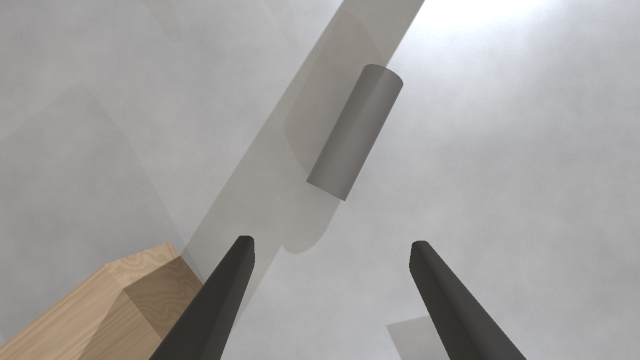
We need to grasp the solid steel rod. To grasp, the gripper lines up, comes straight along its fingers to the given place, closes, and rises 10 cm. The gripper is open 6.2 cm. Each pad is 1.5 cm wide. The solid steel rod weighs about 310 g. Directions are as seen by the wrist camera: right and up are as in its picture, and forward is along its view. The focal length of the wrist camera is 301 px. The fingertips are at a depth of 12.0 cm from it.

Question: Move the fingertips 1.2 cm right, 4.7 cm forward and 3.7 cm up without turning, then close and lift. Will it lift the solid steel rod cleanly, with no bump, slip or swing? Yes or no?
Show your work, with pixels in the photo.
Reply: Open fingertips: [294, 163] and [405, 166]
Their height above the table: 2.4 cm
Way in: clear.
The fingers overlap it by 0.4 cm from their tips.
They meet a corner or a slope.
That's too steep for friction to hold.
Answer: No

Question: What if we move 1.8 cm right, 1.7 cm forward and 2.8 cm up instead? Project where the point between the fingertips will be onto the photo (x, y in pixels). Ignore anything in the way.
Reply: [370, 182]

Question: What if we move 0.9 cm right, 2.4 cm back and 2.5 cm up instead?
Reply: [363, 193]

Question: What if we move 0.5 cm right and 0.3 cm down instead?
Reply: [344, 260]

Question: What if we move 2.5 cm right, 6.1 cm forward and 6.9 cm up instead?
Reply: [369, 114]

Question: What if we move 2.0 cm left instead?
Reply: [281, 252]

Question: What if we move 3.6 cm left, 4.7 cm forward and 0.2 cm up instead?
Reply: [263, 229]

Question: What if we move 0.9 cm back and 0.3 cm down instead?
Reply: [333, 268]
